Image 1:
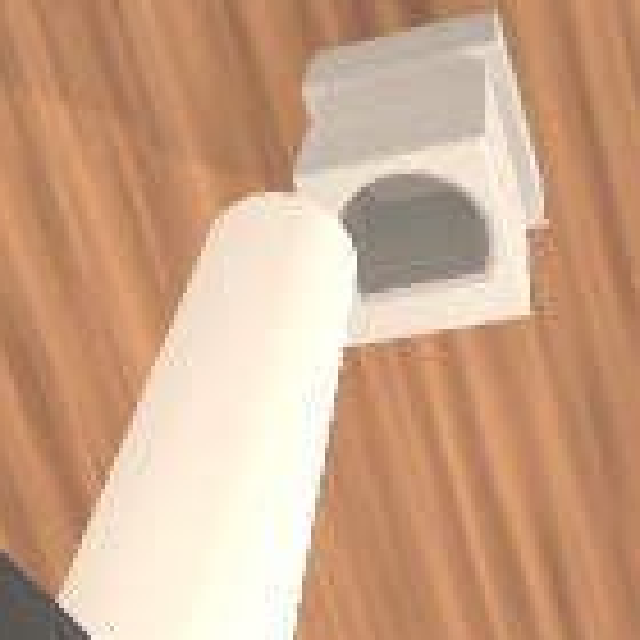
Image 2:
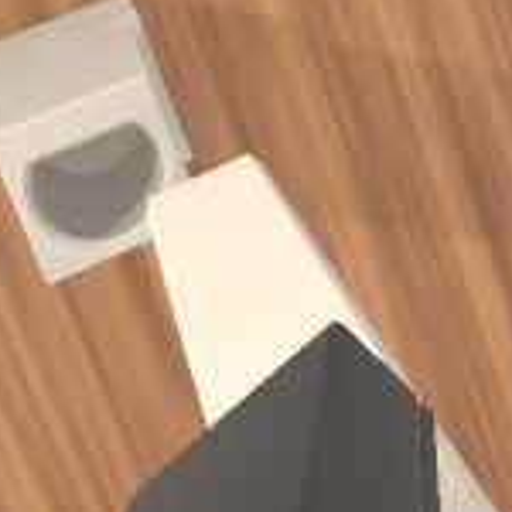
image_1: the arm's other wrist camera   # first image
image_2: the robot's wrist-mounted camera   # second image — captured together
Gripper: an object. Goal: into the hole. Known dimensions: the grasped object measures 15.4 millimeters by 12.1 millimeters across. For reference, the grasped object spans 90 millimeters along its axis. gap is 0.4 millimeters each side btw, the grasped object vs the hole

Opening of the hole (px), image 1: (409, 247)
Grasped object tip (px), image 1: (279, 262)
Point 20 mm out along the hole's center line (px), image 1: (399, 330)
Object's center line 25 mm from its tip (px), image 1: (243, 387)
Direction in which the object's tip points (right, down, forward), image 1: [0.25, -0.33, 0.91]
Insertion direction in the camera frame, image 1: [0.26, -0.30, 0.92]
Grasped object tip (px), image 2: (213, 208)
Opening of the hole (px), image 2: (98, 179)
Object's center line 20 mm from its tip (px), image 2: (240, 266)
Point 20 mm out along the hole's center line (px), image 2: (110, 235)
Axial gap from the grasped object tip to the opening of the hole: 10.8 mm
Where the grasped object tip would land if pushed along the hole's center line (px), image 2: (200, 180)
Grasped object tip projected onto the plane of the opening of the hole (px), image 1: (293, 222)

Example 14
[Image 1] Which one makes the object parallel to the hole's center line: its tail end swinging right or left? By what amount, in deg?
Left, 0.9°

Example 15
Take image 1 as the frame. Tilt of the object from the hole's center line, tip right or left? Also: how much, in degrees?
Left, 0.9°

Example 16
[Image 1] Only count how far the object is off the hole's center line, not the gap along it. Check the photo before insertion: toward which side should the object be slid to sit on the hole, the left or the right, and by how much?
The right, 12.6 mm

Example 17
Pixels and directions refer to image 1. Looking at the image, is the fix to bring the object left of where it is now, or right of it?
The fix is to bring it right.

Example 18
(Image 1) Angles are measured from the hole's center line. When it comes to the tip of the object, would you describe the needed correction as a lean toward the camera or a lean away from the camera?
Away

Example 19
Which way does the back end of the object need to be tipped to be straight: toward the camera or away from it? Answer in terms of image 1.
The back end needs to be tipped toward the camera.
